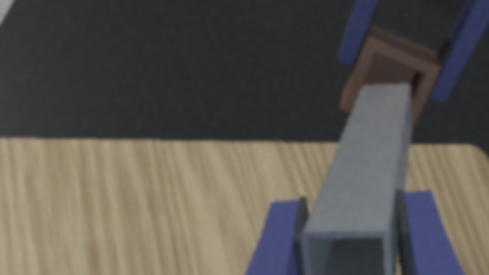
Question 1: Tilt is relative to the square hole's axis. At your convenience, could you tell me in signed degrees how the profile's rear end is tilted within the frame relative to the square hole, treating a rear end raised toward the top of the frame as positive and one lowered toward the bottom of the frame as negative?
+2°
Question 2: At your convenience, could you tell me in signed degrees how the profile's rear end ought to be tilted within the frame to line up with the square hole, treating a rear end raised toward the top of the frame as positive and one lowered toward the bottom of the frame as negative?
-2°
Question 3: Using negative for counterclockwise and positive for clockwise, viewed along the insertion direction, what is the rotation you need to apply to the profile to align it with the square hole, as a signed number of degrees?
+25°
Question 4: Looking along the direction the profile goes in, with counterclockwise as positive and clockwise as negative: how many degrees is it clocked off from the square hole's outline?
25°
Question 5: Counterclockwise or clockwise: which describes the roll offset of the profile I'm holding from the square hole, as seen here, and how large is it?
Counterclockwise, 25°.
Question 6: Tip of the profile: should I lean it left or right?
Left.
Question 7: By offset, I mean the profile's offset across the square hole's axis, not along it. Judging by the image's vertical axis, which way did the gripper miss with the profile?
Down
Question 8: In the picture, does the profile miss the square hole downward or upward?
It misses downward in the picture.
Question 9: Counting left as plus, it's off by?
0.9 mm
